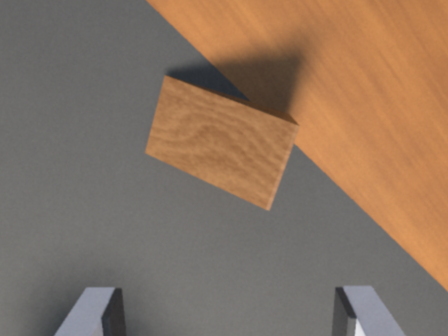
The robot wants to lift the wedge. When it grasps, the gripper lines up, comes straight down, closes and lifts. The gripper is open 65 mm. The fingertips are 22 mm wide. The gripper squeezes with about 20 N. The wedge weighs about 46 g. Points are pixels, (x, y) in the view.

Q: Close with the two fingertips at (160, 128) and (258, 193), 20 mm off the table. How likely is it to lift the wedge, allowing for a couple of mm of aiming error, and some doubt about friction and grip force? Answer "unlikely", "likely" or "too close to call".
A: unlikely
